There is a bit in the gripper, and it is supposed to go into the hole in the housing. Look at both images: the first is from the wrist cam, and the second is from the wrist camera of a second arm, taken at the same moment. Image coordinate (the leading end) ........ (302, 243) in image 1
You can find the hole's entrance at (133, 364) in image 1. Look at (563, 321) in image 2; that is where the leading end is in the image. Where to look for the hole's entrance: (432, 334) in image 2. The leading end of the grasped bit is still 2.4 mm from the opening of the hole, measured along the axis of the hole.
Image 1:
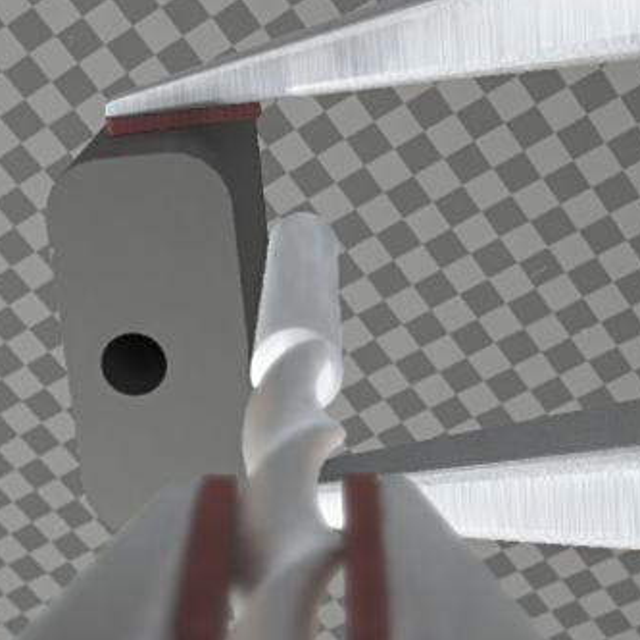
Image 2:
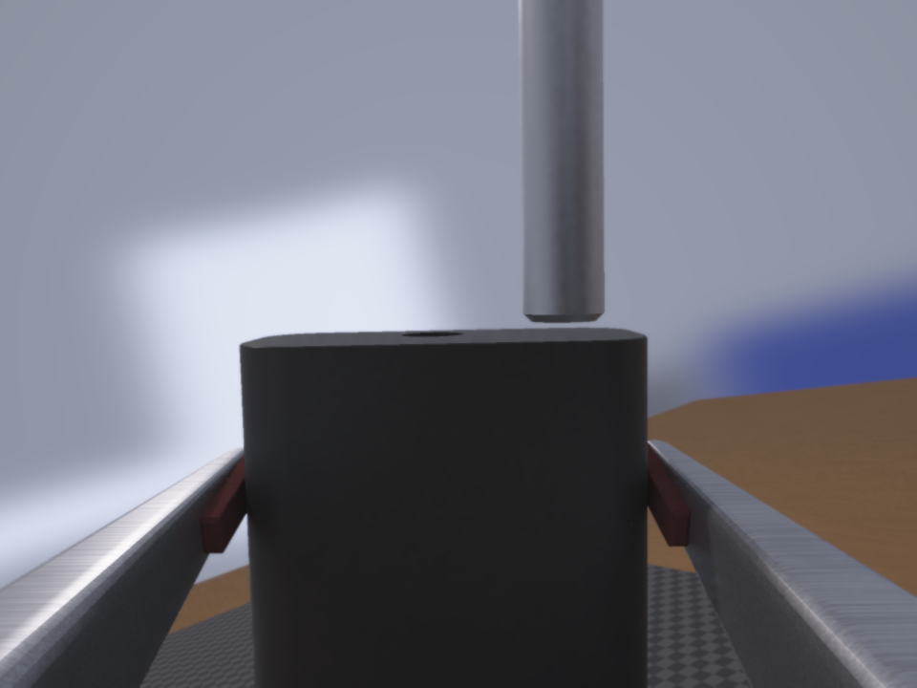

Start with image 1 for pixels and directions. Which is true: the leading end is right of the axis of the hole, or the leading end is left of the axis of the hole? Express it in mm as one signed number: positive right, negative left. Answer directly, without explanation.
14.8

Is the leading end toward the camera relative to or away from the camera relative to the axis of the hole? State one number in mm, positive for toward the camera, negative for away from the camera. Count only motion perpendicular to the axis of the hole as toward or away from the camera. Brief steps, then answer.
Image 1: leading end at (302, 243), hole at (133, 364)
Image 2: leading end at (563, 321), hole at (432, 334)
Let g be the gap along the axis, d the offset away from image 1's camera, and s the offset to the right in image 1
s ≈ 14.8 mm
In image 1 it looks -18.2 mm out along the axis: 0.35 g + 0.93 d - 0.12 s = -18.2
In image 2 it looks 0.9 mm out along the axis: 1.0 g + 0.03 d - 0.07 s = 0.9
Solving: g = 2.5 mm, d = -18.6 mm
So: 18.6
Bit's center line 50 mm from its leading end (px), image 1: (295, 415)
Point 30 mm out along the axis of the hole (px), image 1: (92, 474)
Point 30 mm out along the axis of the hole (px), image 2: (426, 74)
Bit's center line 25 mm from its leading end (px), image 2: (560, 32)
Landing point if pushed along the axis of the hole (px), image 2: (563, 347)
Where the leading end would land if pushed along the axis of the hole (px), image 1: (303, 237)

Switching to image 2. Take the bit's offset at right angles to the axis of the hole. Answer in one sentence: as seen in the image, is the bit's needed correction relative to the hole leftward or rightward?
Its needed correction is leftward.

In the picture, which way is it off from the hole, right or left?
right
